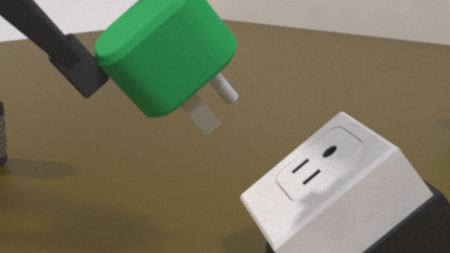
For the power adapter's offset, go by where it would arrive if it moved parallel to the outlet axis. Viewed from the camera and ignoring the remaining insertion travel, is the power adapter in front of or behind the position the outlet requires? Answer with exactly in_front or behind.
in_front
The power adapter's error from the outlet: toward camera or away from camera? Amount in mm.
Toward camera, 4.7 mm.
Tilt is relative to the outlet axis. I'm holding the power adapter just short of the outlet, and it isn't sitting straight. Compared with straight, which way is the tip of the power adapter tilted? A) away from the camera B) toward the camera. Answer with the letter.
A
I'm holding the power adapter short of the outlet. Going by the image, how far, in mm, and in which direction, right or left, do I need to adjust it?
14.8 mm, right
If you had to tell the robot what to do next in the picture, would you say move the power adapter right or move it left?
I'd say move it right.
